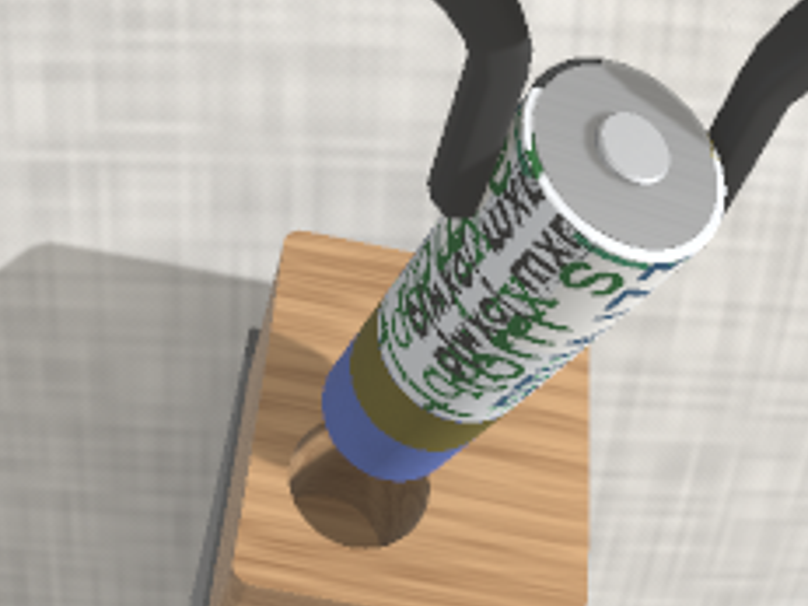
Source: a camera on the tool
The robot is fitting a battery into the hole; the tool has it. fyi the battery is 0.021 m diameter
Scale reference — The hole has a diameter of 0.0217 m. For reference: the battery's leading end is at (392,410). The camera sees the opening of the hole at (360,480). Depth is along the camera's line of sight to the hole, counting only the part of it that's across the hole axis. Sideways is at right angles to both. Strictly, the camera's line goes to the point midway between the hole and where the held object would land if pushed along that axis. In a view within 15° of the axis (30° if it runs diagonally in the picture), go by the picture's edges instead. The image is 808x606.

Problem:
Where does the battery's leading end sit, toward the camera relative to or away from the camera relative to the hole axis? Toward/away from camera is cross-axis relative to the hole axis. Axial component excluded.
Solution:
away

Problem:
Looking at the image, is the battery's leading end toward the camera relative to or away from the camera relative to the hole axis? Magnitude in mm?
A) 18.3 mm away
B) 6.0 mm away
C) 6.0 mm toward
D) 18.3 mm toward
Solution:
B

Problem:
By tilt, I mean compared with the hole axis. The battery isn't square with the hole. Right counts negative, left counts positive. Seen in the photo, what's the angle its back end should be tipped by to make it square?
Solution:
7.3°

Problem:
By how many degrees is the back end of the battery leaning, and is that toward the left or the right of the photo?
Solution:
7.3°, toward the right.

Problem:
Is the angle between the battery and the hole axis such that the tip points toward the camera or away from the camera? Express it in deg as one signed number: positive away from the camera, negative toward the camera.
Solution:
5.8

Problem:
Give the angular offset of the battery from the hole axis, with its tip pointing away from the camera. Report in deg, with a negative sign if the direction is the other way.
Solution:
5.8

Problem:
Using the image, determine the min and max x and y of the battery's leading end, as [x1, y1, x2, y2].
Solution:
[321, 341, 460, 481]

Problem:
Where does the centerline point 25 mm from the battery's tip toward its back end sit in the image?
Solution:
(455,343)

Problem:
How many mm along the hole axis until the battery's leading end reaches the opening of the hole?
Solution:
12.2 mm

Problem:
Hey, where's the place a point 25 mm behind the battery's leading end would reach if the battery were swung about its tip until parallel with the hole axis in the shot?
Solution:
(440,315)

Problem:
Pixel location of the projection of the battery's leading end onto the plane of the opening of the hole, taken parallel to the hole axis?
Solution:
(372,447)
